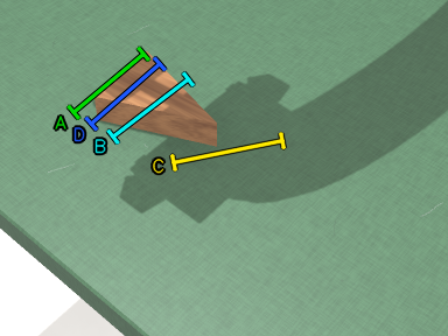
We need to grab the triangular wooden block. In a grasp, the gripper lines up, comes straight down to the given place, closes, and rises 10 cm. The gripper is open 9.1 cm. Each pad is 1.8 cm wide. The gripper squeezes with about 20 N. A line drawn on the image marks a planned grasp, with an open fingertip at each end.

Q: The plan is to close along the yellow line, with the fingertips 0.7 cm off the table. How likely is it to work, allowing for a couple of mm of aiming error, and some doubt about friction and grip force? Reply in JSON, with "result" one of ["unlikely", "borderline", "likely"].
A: {"result": "unlikely"}
